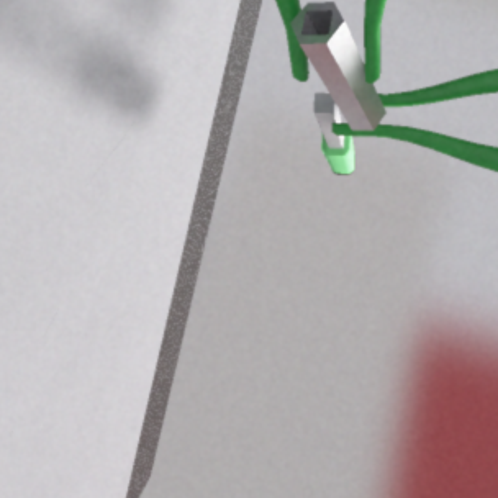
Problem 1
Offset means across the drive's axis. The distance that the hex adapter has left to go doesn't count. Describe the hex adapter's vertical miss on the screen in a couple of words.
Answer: Too far down
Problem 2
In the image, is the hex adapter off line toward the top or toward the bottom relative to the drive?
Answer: Toward the bottom
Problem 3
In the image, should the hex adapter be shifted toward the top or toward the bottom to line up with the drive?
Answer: Toward the top
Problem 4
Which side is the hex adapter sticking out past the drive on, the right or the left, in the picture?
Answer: right
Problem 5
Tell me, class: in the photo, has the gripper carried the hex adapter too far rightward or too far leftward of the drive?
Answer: It has carried it too far rightward.
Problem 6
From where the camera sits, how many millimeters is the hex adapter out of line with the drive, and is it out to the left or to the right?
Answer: 12.6 mm, to the right
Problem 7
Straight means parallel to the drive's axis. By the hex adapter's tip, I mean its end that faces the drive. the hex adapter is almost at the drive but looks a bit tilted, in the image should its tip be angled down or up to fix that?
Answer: its tip should be angled up.
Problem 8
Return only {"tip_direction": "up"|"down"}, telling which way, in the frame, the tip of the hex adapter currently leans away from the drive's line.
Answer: {"tip_direction": "down"}
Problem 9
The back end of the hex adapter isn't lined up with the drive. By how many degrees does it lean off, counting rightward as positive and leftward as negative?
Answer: -13.1°
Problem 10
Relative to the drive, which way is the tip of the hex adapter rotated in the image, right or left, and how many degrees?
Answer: Right, 13.1 degrees
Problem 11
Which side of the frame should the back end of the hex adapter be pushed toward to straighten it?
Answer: Right
